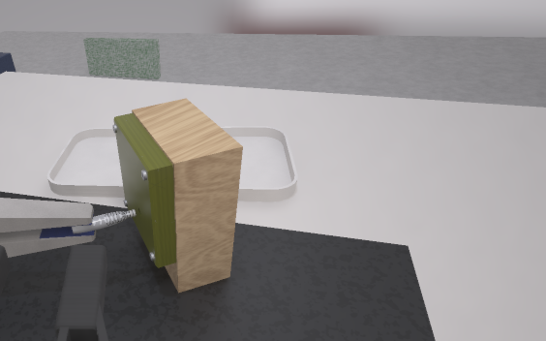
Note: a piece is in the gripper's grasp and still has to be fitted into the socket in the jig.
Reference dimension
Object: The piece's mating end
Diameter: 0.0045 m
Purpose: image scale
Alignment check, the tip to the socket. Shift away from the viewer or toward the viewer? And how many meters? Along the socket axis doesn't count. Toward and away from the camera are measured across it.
Unclear from this view: probably between 0.0080 m toward and 0.0070 m away. I'd look again from closer, or from another side.
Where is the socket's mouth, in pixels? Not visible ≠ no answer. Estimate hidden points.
(139, 211)
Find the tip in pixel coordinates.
(135, 212)
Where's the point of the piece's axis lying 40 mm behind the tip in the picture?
(73, 229)
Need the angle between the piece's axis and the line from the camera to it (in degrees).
80°
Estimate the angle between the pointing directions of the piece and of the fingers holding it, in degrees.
18°
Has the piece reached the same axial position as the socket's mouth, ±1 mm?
No
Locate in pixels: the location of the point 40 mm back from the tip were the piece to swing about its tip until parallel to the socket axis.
(73, 229)
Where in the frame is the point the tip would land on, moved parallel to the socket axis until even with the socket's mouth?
(139, 211)
